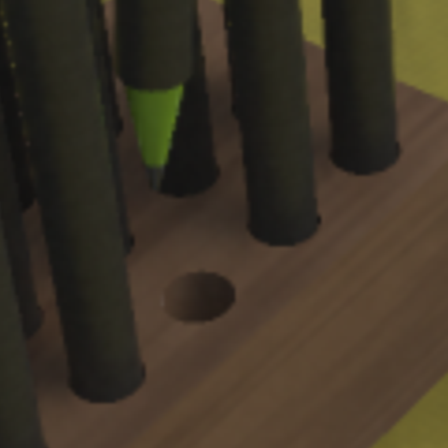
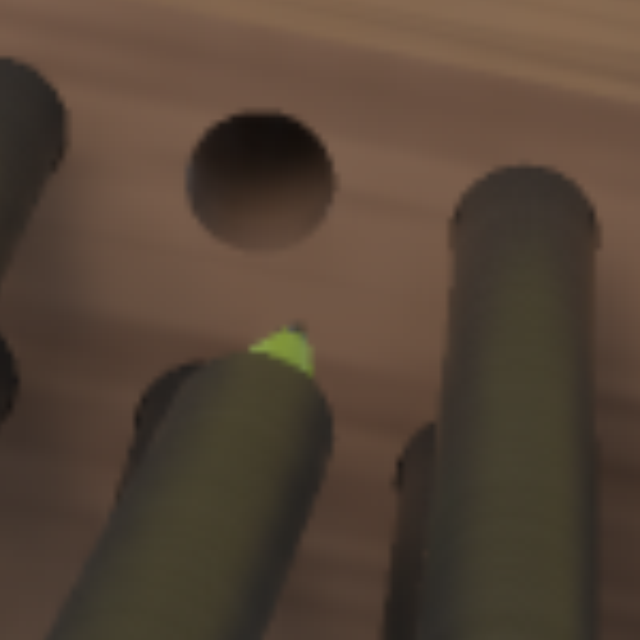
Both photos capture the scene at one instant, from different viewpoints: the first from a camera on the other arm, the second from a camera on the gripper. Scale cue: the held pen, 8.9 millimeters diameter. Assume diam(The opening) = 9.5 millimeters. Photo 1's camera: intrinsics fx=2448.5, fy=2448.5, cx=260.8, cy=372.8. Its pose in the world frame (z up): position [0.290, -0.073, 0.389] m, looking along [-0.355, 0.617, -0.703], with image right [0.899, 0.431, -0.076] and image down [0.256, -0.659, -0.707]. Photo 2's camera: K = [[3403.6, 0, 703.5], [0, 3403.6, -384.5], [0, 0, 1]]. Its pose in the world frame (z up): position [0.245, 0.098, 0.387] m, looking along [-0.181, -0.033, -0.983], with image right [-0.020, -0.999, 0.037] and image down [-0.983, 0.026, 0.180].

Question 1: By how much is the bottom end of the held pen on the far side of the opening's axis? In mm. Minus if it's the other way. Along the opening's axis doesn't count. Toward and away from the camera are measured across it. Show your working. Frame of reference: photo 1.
Photo 1: leading end at [154, 188], opening at [197, 297]
Photo 2: leading end at [297, 329], opening at [260, 182]
Let g be the gap along the axis, d the offset away from photo 1's camera, and s the offset to the right in photo 1
s ≈ -3.5 mm
In photo 1 it looks 13.5 mm out along the axis: 0.73 g + 0.68 d + 0.01 s = 13.5
In photo 2 it looks 4.2 mm across the axis (right is positive): -0.66 d - 0.75 s = 4.2
Solving: g = 20.8 mm, d = -2.4 mm
Final answer: -2.4

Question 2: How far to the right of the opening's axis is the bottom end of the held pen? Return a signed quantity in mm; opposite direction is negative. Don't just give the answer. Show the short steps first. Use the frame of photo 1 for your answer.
Leading end at [154, 188], opening at [197, 297]
Gap along the axis ≈ 20.6 mm
Pushed straight in, it lands at [172, 313]
Its miss has a component of 27.8 px left
Scale that way ≈ 7.96 px/mm
Offset = 27.8 / 7.96 = 3.5 mm
Final answer: -3.5

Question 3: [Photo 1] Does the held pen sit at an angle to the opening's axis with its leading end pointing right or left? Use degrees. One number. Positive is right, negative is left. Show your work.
Leading end at [154, 188]
20 mm back along its center line: [153, 53]
If it were straight, that would be at [135, 54]
The difference has a component of 17.7 px right
At about 8.8 px/mm, that's 17.7 / 8.8 = 2.0 mm
Its back end leans asin(2.0 / 20) = 6° that way, so its leading end points left
Final answer: -6

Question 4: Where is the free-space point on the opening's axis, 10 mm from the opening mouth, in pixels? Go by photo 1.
[190, 237]

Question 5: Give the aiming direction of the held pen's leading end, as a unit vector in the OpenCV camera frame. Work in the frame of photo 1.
[-0.02, 0.72, 0.69]

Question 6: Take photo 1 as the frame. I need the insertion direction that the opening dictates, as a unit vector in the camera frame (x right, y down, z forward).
[0.08, 0.71, 0.70]

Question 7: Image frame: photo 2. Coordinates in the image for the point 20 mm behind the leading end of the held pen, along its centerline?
[243, 447]

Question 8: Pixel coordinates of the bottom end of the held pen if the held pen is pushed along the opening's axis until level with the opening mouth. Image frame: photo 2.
[323, 205]
